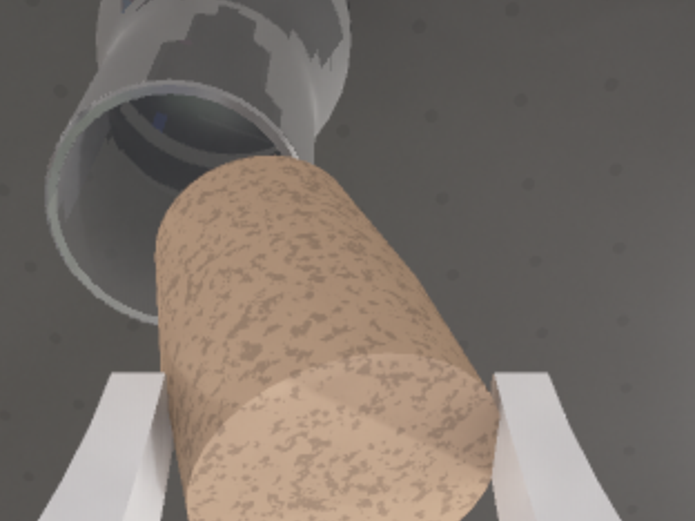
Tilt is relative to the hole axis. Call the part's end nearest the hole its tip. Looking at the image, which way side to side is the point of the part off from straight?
Left

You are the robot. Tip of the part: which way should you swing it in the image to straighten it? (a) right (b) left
a

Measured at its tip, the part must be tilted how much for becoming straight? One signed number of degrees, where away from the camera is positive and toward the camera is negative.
+7.5°

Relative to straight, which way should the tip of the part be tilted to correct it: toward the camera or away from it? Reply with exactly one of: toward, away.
away

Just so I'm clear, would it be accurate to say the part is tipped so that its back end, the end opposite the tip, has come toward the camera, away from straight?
No

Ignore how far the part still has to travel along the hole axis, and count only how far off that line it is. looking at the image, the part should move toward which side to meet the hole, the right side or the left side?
the left side
